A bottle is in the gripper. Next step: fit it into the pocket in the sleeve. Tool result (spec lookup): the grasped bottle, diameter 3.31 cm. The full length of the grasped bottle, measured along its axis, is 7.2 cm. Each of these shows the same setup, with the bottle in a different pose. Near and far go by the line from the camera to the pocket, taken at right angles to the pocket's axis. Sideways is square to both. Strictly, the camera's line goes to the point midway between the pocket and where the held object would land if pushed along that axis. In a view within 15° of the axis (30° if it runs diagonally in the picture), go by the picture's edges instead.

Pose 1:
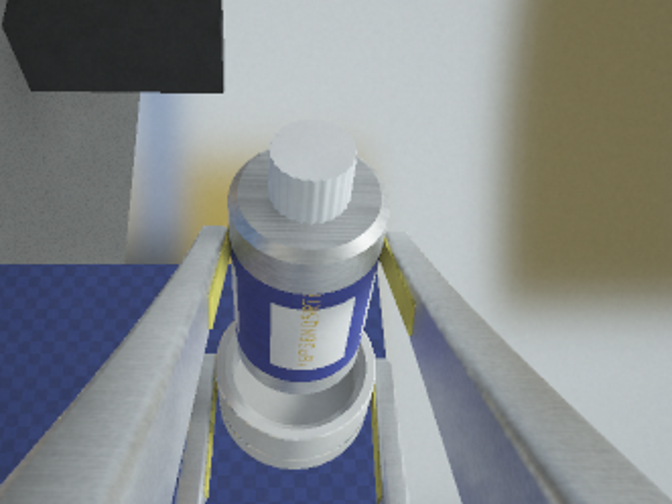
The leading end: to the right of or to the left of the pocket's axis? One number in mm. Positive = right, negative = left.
0.0

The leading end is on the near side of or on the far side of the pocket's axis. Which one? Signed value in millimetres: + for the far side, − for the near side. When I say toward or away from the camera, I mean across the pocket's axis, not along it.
0.0

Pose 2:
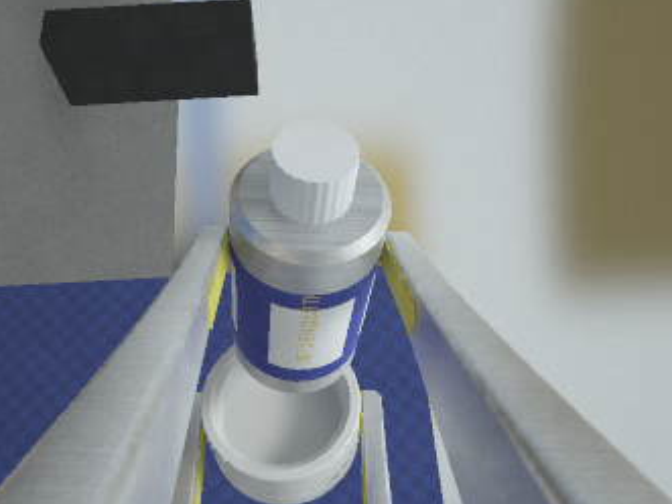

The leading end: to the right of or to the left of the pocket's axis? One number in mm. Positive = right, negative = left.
6.4

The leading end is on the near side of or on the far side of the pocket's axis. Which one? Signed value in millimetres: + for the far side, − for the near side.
8.1

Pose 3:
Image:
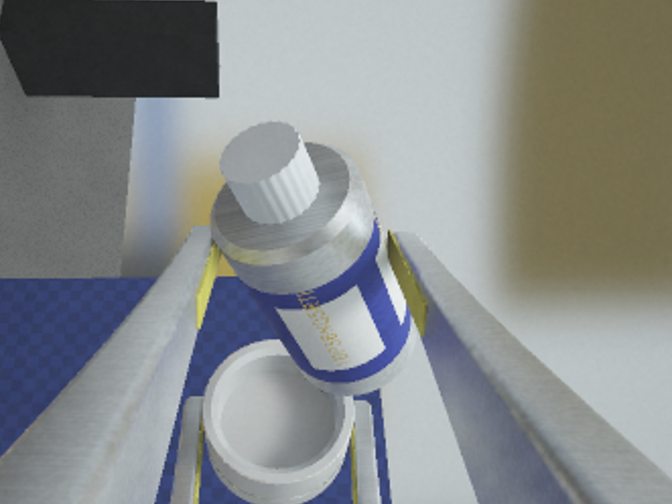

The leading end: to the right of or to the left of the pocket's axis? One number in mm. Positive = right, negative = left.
19.4

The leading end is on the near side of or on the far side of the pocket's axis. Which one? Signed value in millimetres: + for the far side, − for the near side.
7.3

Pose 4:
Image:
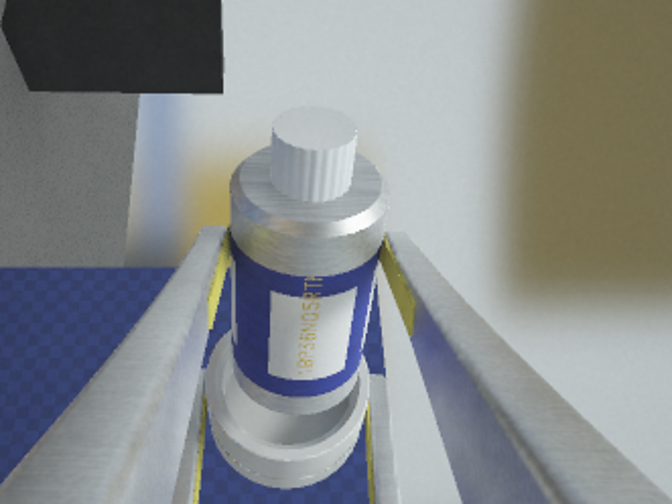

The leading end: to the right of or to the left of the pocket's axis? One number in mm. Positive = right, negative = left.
1.8

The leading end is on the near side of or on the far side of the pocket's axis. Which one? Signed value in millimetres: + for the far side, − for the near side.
-1.9

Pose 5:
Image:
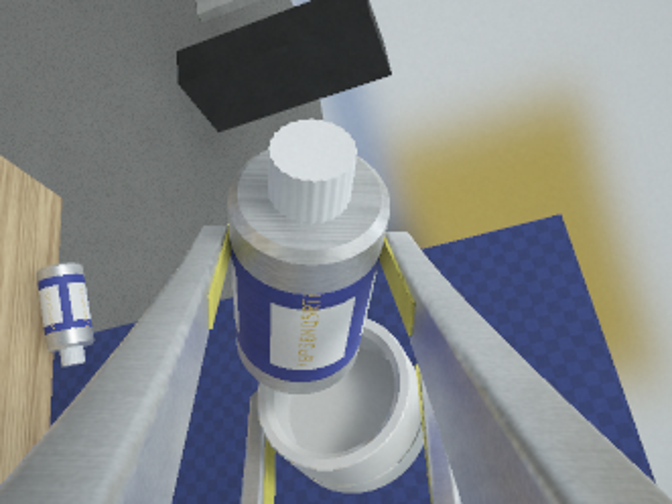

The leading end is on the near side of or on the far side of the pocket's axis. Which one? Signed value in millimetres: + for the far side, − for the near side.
7.7

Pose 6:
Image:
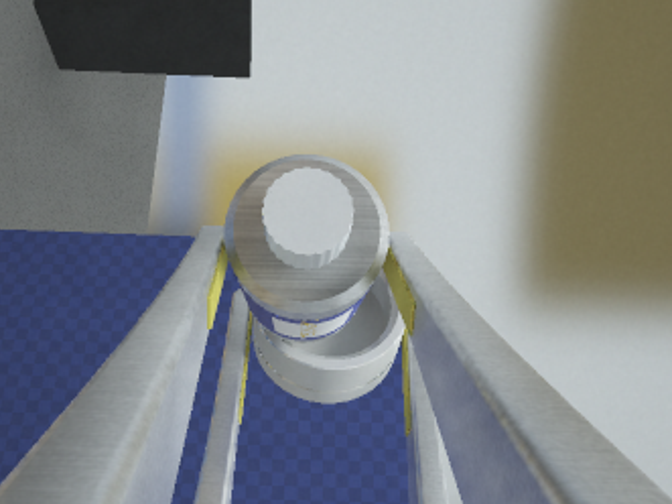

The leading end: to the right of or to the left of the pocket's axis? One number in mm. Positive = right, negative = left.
-8.3

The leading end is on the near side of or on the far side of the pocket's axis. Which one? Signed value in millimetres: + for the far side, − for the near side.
-1.1

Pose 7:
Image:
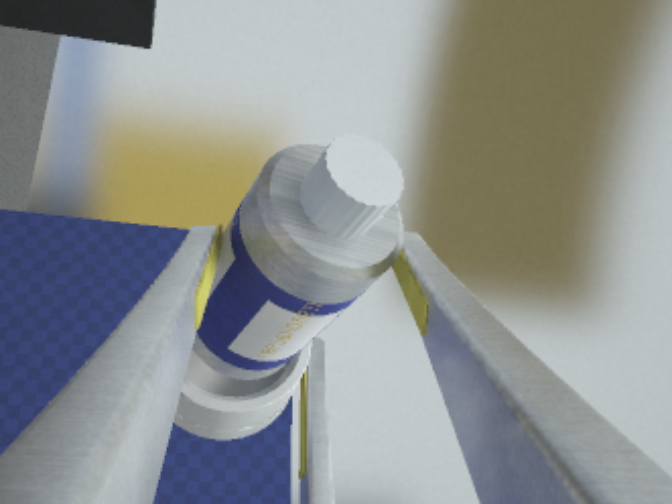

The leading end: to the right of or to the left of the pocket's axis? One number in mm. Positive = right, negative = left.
1.0

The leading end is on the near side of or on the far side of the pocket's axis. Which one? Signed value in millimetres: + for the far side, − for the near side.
-0.8

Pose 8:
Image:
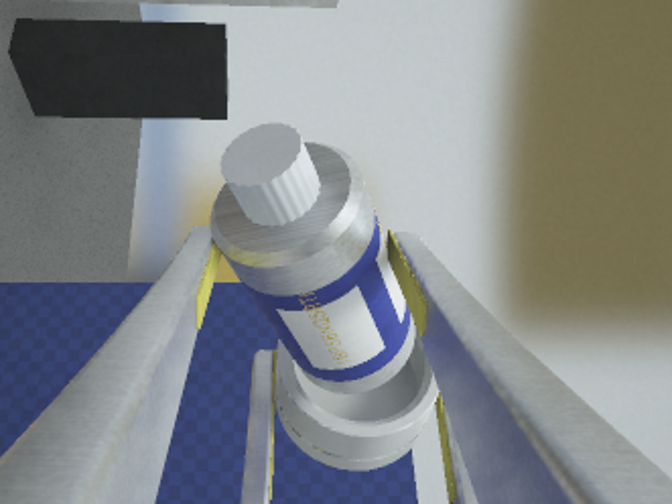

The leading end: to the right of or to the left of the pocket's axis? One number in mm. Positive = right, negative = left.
-2.2

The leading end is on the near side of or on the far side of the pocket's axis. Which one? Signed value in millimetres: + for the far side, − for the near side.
0.5
